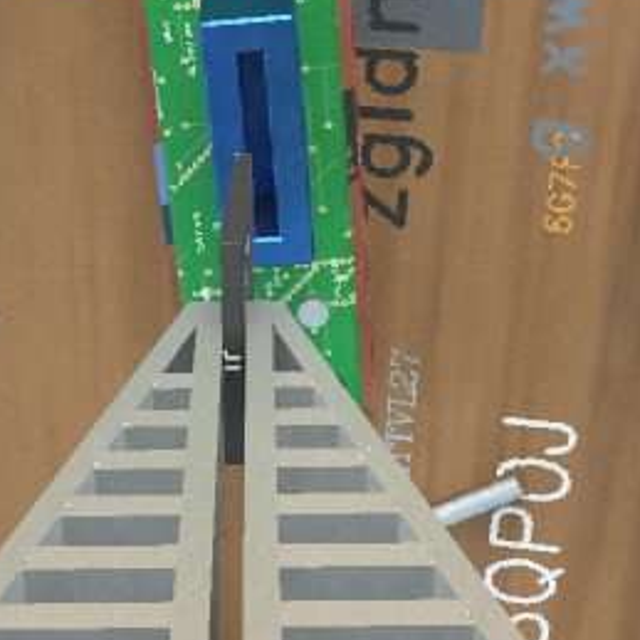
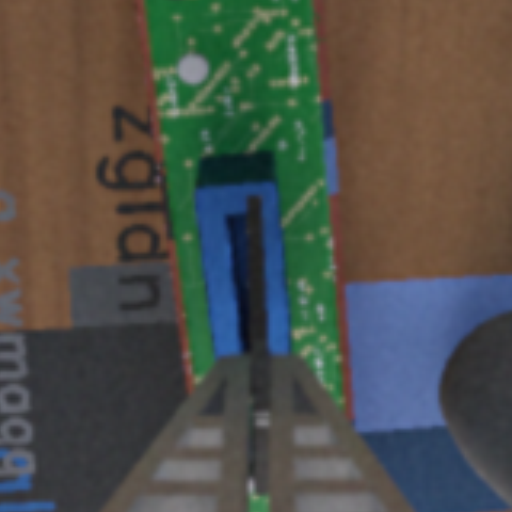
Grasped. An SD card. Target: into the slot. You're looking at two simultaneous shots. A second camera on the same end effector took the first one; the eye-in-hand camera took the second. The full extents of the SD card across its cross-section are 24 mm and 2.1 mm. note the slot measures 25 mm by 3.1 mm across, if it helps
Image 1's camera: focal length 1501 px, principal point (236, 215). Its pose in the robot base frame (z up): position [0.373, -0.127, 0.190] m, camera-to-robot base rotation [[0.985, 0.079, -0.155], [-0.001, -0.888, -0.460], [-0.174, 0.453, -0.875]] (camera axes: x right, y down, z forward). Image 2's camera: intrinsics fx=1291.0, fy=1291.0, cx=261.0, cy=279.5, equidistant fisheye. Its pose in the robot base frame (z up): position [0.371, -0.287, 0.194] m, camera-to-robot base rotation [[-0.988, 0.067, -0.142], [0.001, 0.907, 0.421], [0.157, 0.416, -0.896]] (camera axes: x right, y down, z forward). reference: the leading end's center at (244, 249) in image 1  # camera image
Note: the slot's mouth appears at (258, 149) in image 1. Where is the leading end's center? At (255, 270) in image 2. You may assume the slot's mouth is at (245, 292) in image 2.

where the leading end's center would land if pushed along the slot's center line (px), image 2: (256, 239)
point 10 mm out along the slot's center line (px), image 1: (259, 183)

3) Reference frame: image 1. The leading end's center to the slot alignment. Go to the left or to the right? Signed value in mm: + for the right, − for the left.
2

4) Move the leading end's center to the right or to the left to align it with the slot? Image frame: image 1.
right

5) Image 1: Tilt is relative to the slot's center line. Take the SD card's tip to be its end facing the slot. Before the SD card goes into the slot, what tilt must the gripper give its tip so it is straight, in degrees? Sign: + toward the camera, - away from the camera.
+8°

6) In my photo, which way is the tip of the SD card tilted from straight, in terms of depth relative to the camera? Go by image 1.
Away from the camera
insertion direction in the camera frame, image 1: [0.01, -0.45, 0.90]

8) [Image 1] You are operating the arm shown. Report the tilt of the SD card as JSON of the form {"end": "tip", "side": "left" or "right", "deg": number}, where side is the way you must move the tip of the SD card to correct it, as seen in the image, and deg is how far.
{"end": "tip", "side": "left", "deg": 2}

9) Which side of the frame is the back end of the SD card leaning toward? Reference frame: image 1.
Left

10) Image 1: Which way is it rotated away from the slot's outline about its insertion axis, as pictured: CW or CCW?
CW

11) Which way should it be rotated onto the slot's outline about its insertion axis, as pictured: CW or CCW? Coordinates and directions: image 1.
CCW
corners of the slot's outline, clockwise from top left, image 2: (226, 215), (247, 213), (263, 365), (243, 367)
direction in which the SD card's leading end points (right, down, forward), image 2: [-0.03, -0.56, 0.83]
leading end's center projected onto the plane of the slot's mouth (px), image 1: (245, 211)
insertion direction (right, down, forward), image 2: [0.01, -0.44, 0.90]
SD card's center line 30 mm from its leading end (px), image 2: (261, 411)
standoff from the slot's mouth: 10 mm
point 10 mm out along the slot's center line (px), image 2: (244, 324)
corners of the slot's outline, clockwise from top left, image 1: (236, 54), (262, 52), (279, 238), (255, 239)

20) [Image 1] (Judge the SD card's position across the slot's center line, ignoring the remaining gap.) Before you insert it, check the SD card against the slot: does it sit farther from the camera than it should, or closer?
Farther

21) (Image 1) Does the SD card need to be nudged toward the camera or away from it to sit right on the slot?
Toward it
